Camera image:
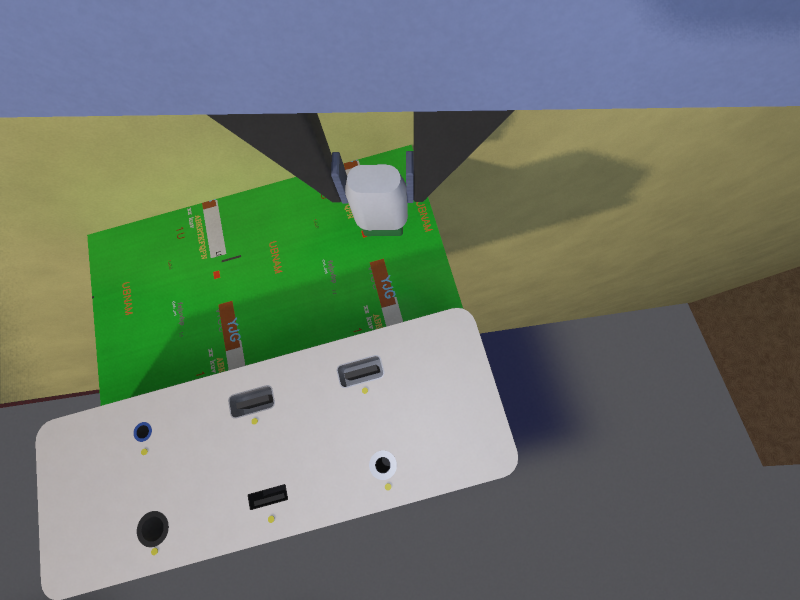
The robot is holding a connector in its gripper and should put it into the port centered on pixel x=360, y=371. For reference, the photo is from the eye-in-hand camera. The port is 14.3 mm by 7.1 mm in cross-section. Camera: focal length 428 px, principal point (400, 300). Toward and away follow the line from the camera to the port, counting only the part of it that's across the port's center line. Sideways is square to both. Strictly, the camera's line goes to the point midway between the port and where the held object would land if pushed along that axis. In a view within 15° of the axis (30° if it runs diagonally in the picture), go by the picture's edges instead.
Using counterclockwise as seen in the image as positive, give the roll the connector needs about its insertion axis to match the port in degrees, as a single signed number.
16

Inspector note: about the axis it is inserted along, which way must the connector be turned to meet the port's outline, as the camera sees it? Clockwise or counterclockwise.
counterclockwise

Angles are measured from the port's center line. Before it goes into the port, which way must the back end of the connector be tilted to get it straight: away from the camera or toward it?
The back end must be tilted 4° away from the camera.

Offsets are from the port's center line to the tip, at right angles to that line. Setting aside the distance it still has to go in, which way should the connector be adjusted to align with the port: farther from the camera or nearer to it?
Nearer

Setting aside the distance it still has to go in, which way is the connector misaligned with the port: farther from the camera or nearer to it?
Farther

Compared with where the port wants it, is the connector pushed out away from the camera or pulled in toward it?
Pushed out

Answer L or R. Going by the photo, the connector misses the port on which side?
R

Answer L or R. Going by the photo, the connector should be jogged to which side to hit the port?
L
